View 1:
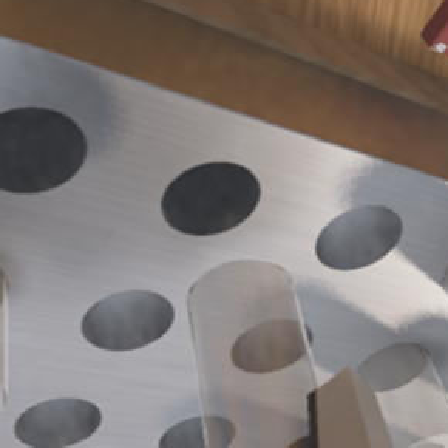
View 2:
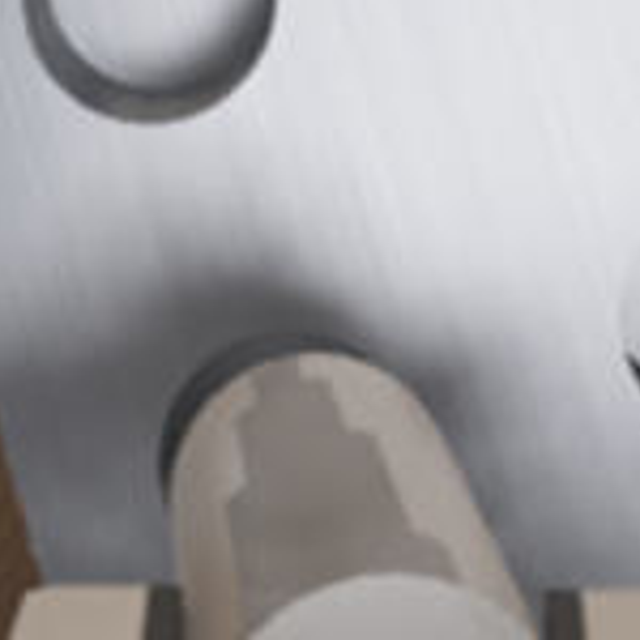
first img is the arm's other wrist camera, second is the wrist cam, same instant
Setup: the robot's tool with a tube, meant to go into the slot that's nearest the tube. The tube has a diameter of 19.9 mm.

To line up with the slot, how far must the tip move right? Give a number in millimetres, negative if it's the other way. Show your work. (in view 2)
Tip at x=311, y=494, slot at x=288, y=462
Gap along the axis ≈ 20.5 mm
Pushed straight in, it lands at x=309, y=414
Its miss has a component of 21.4 px right
Scale that way ≈ 12.65 px/mm
Offset = 21.4 / 12.65 = 1.7 mm
Answer: -1.7

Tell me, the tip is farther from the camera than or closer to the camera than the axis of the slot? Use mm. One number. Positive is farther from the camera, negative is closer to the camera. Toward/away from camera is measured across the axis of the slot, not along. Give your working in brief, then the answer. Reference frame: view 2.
View 2: tip at x=311, y=494, slot at x=288, y=462
View 1: tip at x=239, y=290, slot at x=211, y=199
Let g be the gap along the axis, d the offset away from view 2's camera, and s the offset to the right in view 2
s ≈ 1.7 mm
In view 2 it looks 2.1 mm out along the axis: 0.28 g + 0.96 d - 0.01 s = 2.1
In view 1 it looks 17.4 mm out along the axis: 0.71 g - 0.58 d + 0.39 s = 17.4
Solving: g = 20.5 mm, d = -3.8 mm
Answer: -3.8

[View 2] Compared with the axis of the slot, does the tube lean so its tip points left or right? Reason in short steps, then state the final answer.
Tip at x=311, y=494
20 mm back along its center line: x=339, y=594
If it were straight, that would be at x=314, y=594
The difference has a component of 25.0 px right
At about 16.16 px/mm, that's 25.0 / 16.16 = 1.5 mm
Its rear end leans asin(1.5 / 20) = 4° that way, so its tip points left
Answer: left

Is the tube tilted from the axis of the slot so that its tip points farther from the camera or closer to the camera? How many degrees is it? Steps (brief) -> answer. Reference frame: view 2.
Tip at x=311, y=494
20 mm back along its center line: x=339, y=594
If it were straight, that would be at x=314, y=594
The difference has a component of 0.5 px farther from the camera
At about 16.59 px/mm, that's 0.5 / 16.59 = 0.0 mm
Its rear end leans asin(0.0 / 20) = 0° that way
Answer: 0°
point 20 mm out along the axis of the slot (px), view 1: x=231, y=275
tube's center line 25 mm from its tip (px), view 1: x=263, y=416
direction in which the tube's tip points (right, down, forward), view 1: [-0.18, -0.62, 0.76]
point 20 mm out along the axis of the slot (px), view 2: x=287, y=546
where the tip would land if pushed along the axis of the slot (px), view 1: x=218, y=212

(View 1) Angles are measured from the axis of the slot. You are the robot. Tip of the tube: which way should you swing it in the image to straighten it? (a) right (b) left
b

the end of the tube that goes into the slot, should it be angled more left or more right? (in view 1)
left
